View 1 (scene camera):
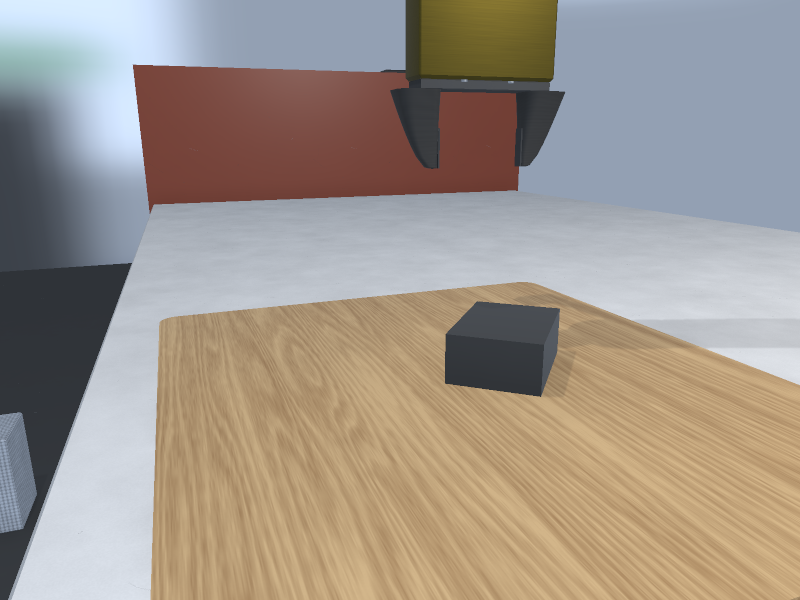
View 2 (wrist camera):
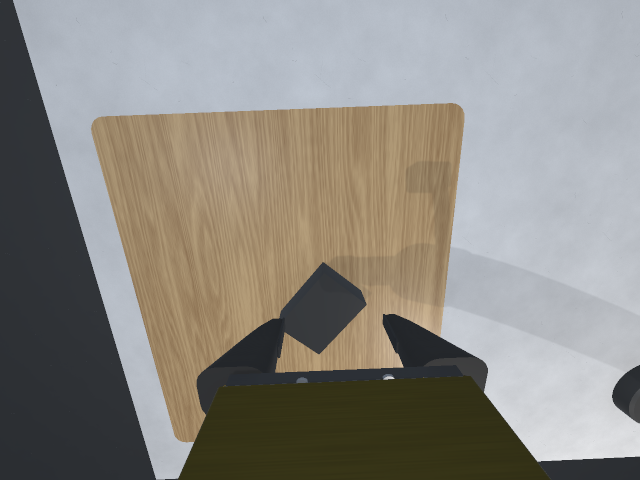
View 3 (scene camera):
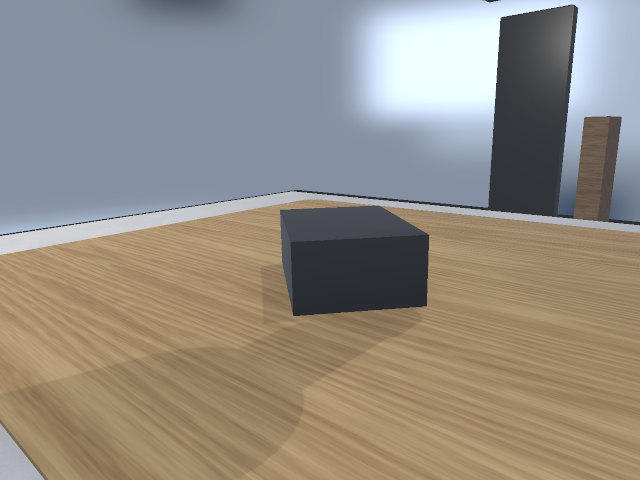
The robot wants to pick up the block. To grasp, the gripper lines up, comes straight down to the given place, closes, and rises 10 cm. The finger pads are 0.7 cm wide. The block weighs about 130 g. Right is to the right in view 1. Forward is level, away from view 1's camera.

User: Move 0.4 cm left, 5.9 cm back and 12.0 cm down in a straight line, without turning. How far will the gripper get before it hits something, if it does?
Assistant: About 10.4 cm
